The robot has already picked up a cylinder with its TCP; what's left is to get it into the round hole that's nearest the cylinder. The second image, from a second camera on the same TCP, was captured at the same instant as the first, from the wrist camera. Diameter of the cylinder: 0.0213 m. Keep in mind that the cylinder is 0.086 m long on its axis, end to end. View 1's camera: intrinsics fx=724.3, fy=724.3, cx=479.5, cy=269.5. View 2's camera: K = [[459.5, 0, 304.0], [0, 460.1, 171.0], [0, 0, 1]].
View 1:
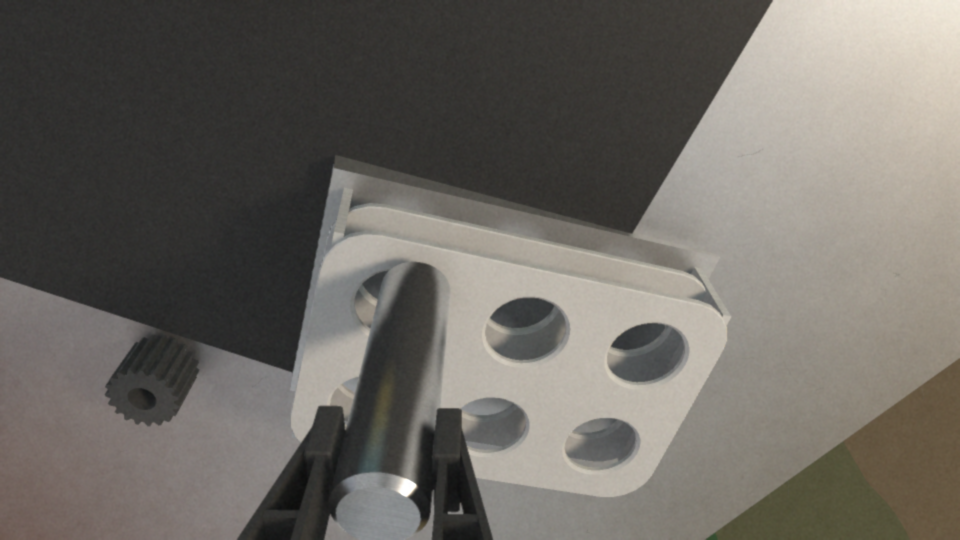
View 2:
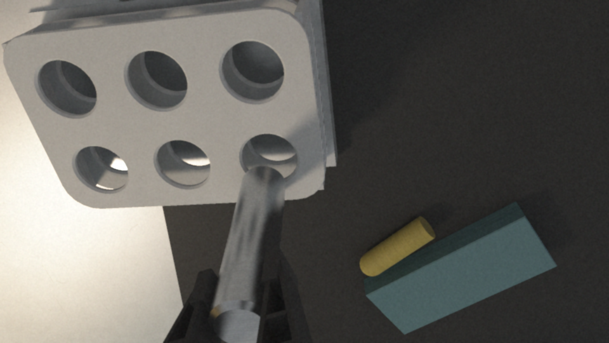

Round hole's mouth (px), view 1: x=396, y=307
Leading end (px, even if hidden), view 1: x=416, y=288
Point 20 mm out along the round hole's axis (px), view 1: x=394, y=346
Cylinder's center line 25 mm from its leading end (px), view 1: x=408, y=337
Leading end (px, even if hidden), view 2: x=264, y=182
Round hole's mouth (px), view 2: x=269, y=159
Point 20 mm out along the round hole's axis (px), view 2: x=262, y=183
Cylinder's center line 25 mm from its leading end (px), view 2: x=258, y=214
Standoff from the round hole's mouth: 3.2 mm
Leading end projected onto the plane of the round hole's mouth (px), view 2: x=265, y=179
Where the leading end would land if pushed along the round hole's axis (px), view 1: x=416, y=282

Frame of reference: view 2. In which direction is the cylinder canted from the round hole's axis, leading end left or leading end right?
Left

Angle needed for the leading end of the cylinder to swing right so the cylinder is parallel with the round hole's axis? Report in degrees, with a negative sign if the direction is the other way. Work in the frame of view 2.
3.6

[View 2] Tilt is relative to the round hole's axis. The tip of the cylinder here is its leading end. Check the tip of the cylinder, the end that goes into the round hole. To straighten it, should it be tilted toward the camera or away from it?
Toward the camera

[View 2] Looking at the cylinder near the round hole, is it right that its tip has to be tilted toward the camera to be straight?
Yes

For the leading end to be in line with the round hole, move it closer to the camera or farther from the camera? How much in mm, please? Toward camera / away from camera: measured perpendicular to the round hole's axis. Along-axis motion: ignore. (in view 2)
11.4 mm closer

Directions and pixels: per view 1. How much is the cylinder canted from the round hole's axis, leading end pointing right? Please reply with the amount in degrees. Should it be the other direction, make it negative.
4.5

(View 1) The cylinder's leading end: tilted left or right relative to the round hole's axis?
Right
